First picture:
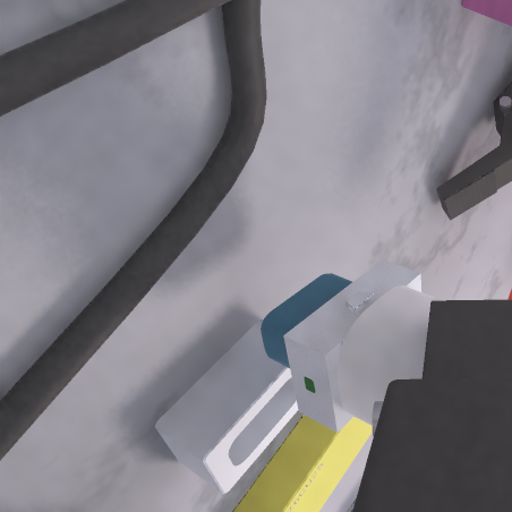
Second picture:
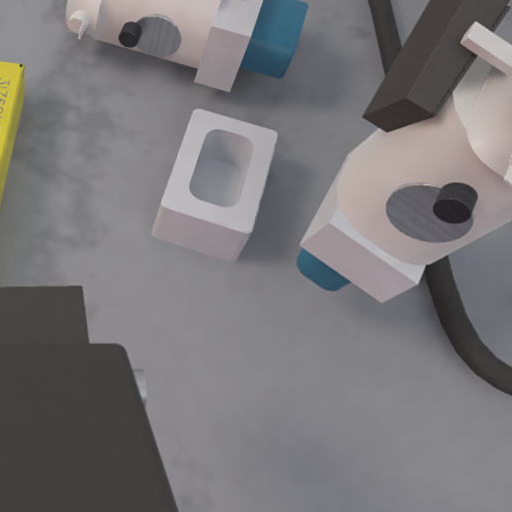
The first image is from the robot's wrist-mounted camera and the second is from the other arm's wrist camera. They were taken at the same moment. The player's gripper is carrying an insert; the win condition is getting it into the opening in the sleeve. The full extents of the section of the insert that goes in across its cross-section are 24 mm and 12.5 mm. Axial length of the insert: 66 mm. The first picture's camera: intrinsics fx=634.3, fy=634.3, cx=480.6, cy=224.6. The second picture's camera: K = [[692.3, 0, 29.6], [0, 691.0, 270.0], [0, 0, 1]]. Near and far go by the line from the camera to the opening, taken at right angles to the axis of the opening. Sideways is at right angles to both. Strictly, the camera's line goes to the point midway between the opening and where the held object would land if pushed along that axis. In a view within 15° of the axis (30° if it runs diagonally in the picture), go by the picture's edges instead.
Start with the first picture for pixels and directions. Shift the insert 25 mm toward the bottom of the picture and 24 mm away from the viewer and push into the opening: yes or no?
No. Swing the insert's tail end 4.1° toward the bottom of the picture and 12.0° away from the viewer, pivoting on its tip. Turn it 12.5° anticlockwise, as seen from its tail end. Then make that move, and guide it straight in.

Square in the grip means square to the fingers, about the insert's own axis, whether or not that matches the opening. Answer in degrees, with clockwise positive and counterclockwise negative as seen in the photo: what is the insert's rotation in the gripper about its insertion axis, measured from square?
+3.2°

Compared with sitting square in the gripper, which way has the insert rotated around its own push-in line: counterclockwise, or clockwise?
It has rotated clockwise, by 3.2 degrees.
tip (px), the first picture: [299, 313]
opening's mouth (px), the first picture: [266, 419]
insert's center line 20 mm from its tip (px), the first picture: [366, 343]
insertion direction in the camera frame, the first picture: [-0.86, -0.43, 0.28]
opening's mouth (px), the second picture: [222, 166]
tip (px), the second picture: [329, 248]
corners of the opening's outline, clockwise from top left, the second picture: [208, 125], [256, 139], [236, 211], [185, 195]
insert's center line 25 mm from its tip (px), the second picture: [400, 199]
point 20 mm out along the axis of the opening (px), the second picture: [243, 116]
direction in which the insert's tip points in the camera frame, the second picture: [-0.22, 0.39, 0.90]
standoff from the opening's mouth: 2 mm
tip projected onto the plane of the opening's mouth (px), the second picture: [326, 252]
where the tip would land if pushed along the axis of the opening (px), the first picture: [293, 309]
